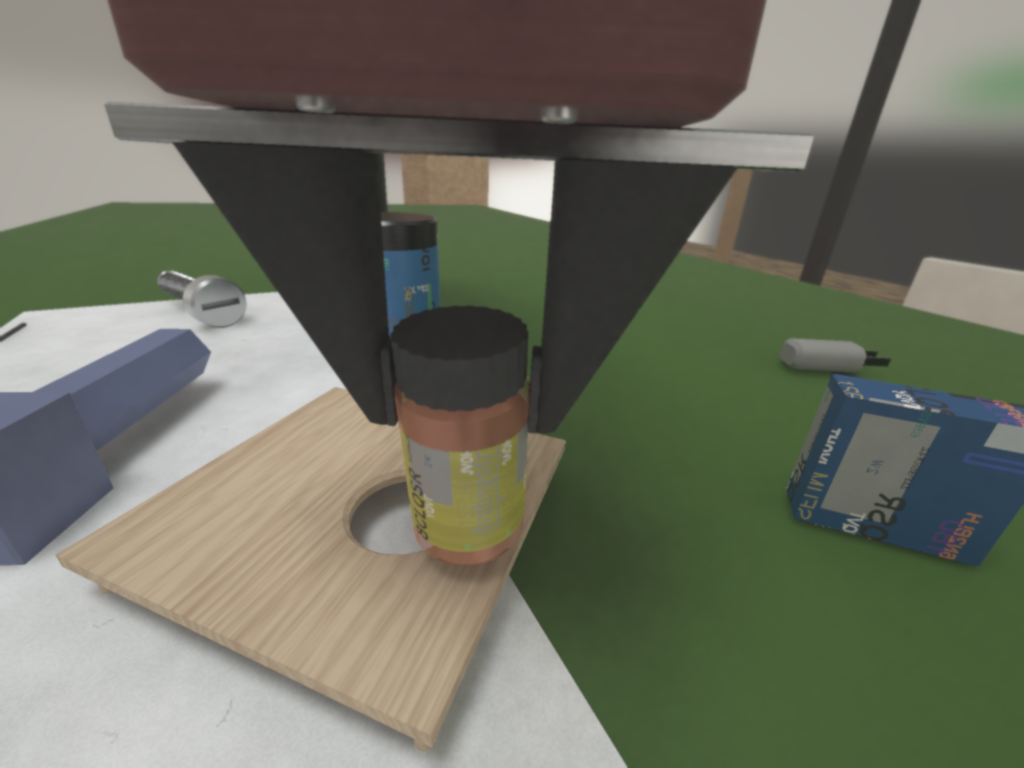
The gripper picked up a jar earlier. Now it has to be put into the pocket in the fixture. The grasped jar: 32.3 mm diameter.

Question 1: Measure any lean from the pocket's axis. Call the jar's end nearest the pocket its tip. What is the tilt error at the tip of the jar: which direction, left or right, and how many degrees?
Right, 2°
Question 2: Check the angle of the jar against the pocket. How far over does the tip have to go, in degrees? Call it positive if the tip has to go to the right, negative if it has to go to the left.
-2°
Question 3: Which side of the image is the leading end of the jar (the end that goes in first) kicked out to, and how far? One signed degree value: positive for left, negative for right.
-2°
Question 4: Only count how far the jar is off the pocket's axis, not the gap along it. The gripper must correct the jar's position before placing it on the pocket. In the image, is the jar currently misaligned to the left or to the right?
To the right
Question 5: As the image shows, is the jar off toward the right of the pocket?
Yes
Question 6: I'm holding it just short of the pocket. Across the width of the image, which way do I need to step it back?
To the left.
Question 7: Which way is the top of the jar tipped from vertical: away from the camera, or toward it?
toward
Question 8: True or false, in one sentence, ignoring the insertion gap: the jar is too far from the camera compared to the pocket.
False, it is not too far from the camera.
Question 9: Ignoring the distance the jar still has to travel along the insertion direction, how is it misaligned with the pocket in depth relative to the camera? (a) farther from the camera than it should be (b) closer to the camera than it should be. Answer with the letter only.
b
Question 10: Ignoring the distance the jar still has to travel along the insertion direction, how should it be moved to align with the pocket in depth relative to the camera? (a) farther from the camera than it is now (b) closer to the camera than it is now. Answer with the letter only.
a
